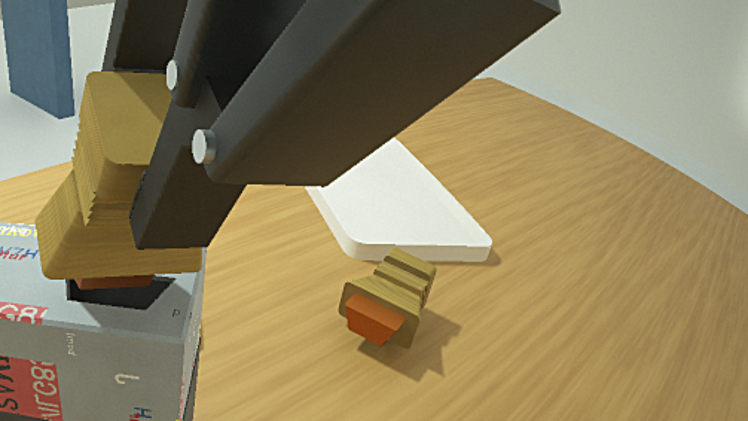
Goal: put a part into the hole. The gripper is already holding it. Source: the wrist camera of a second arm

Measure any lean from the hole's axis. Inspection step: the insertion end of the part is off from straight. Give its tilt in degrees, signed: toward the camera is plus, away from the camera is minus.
-22.6°
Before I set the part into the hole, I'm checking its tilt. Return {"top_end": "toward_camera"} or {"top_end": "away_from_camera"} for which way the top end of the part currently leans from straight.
{"top_end": "toward_camera"}
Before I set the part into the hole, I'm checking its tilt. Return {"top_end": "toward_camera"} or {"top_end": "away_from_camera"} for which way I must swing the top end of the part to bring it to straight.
{"top_end": "away_from_camera"}
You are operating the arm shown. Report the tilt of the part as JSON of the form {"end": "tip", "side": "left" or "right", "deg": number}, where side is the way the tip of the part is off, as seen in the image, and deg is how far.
{"end": "tip", "side": "left", "deg": 11.9}
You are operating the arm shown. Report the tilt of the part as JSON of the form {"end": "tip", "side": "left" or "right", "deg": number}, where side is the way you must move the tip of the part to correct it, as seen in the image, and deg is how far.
{"end": "tip", "side": "right", "deg": 11.9}
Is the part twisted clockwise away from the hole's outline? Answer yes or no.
No
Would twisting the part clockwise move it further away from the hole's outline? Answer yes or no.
No
